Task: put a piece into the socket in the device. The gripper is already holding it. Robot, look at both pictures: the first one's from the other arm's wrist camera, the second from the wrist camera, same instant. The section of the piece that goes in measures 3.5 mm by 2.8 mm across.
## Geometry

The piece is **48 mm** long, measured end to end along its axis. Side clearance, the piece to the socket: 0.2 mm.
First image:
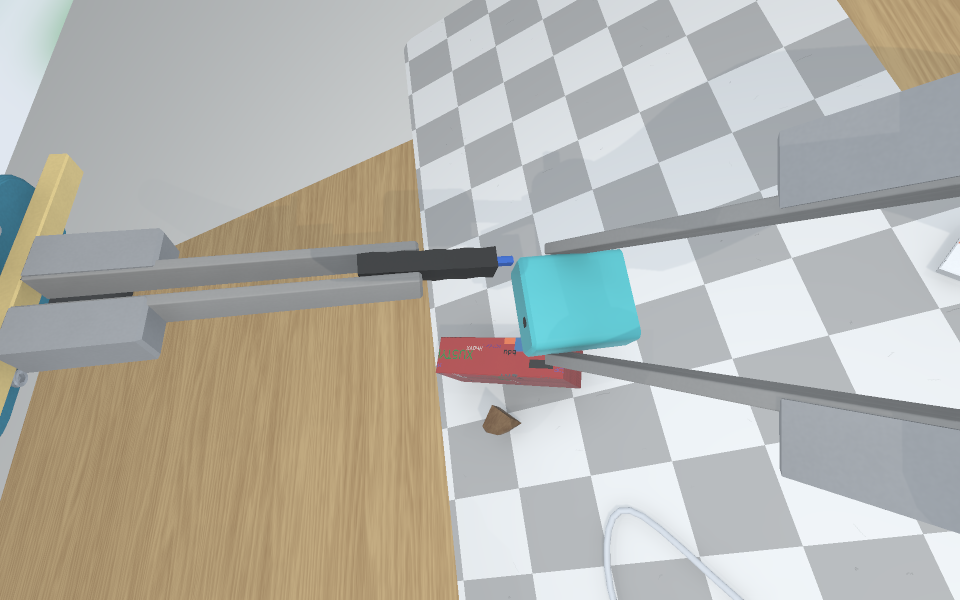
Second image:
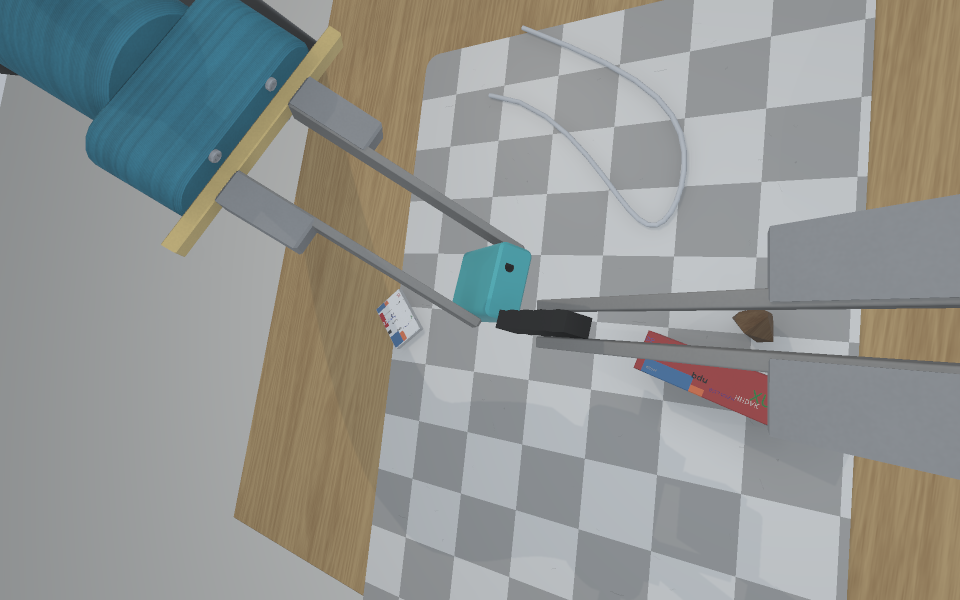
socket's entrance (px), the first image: (524, 323)
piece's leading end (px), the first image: (512, 261)
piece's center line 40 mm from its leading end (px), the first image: (385, 267)
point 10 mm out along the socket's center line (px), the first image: (492, 326)
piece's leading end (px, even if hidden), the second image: (501, 321)
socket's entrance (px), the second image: (509, 267)
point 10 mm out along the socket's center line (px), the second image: (523, 264)
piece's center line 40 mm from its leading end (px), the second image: (562, 324)
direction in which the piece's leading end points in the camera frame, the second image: [-0.43, 0.02, 0.90]
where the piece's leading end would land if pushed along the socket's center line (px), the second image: (501, 321)
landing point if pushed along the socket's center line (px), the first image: (513, 261)
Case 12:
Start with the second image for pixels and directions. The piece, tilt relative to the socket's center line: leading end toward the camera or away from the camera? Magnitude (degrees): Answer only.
away, 2.3 degrees
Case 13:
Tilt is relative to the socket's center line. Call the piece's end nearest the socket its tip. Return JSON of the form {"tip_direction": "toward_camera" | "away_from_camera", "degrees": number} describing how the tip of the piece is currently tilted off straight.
{"tip_direction": "away_from_camera", "degrees": 2.3}
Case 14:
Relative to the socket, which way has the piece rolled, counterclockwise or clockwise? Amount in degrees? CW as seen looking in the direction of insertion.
Can't tell exactly from this view: somewhere between 9.0 degrees clockwise and 22.0 degrees counterclockwise. I'd look again from closer, or from another side.
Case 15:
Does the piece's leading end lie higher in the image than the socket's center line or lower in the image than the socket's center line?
lower
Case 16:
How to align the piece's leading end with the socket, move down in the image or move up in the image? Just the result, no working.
up
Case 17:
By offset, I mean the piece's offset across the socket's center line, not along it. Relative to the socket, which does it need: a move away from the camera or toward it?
away
